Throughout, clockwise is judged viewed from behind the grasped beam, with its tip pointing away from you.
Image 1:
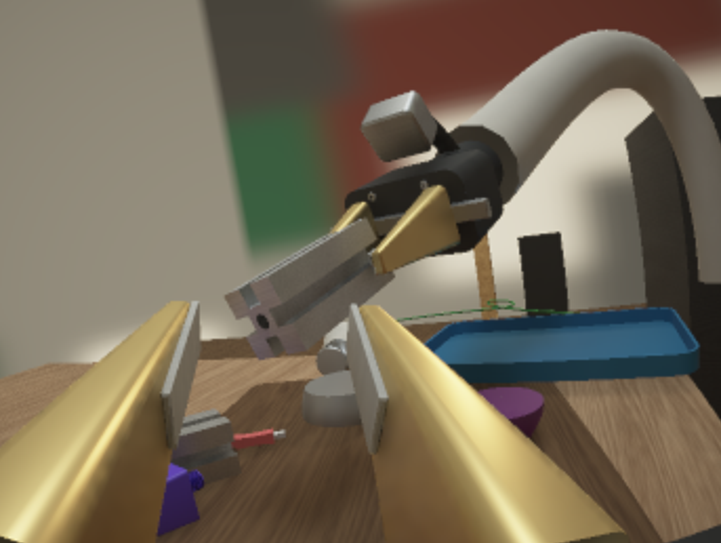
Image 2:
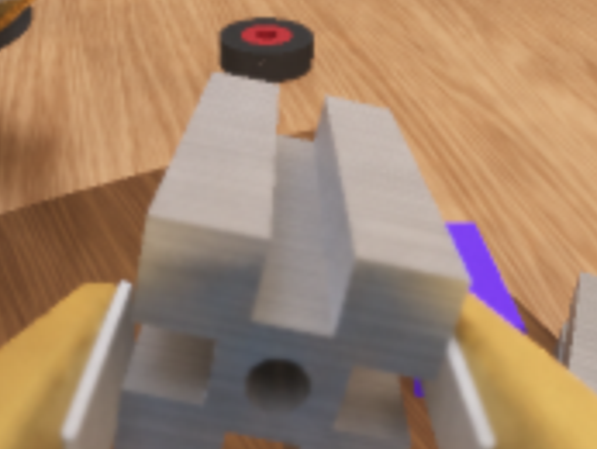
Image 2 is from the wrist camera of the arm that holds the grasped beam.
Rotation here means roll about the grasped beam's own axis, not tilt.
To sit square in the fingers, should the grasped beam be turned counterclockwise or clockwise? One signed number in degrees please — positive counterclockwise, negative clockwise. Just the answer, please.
+11
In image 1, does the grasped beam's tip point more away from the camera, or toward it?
Toward
